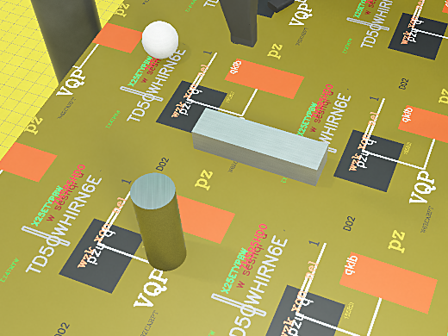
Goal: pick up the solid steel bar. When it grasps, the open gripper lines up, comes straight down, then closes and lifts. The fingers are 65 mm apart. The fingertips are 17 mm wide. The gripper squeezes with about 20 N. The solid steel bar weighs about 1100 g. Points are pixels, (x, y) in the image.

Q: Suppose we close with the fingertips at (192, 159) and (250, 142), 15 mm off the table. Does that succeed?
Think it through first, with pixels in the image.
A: Way in: a finger hits the solid steel bar at (255, 126).
Answer: No
